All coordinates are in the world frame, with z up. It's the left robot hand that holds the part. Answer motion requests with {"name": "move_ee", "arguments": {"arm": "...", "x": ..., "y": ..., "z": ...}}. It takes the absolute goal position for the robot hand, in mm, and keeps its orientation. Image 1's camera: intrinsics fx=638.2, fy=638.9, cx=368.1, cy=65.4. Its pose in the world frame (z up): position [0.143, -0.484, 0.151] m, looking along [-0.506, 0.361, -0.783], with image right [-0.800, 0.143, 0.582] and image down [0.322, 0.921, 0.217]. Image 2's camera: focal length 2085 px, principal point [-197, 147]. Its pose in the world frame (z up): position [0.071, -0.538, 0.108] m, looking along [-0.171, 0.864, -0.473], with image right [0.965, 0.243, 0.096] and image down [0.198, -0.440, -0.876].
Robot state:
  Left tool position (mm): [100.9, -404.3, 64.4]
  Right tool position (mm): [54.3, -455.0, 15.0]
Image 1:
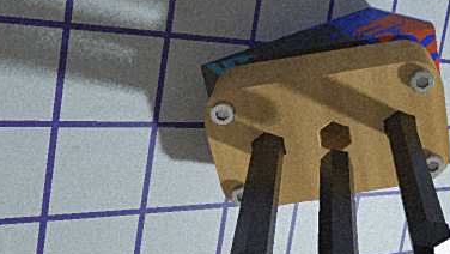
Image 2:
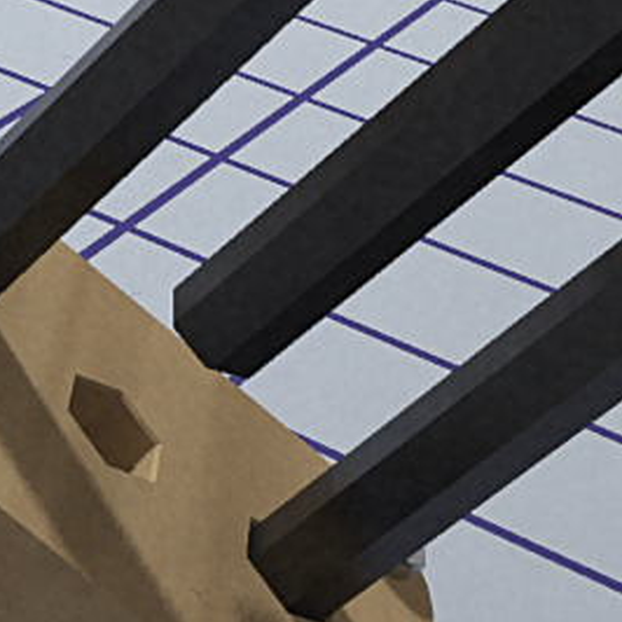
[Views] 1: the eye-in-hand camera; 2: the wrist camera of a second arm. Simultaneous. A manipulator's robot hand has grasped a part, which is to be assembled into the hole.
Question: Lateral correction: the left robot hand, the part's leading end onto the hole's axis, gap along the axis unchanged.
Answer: {"name": "move_ee", "arguments": {"arm": "left", "x": 100.8, "y": -406.3, "z": 64.4}}
